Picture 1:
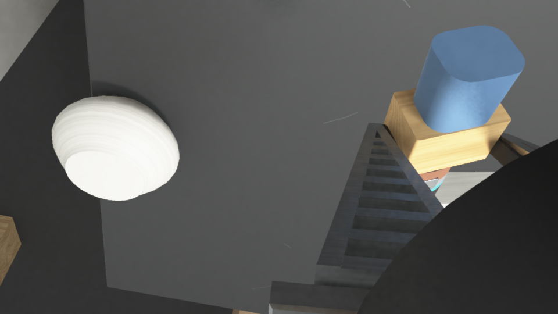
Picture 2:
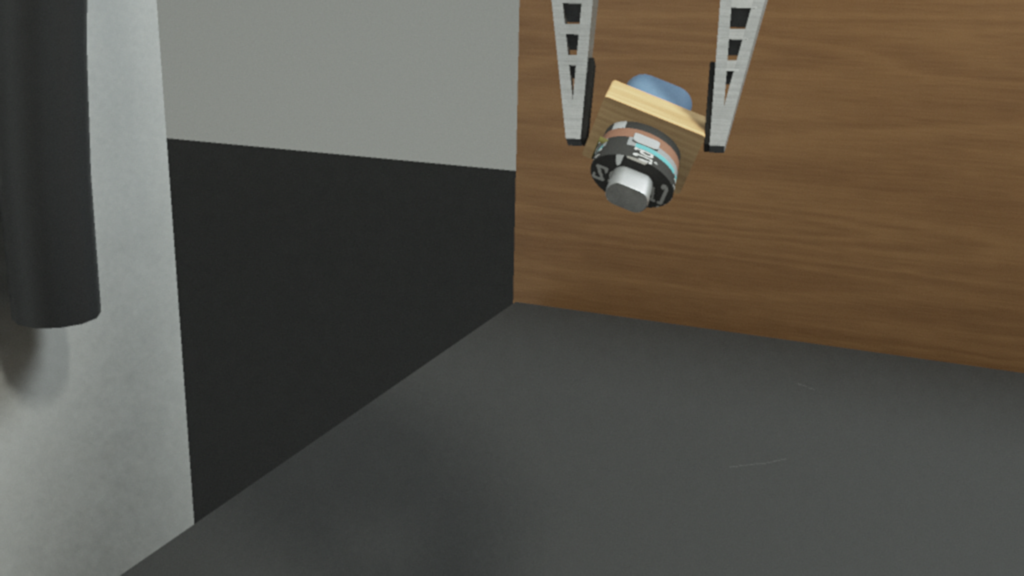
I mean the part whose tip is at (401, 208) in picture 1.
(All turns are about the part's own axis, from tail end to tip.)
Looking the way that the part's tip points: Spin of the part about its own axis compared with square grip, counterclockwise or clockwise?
Counterclockwise

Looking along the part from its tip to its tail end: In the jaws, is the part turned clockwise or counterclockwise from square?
Clockwise

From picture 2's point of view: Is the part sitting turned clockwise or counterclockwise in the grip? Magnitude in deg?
Clockwise, 19.9°

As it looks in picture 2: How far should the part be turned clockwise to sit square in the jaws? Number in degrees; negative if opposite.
-19.9
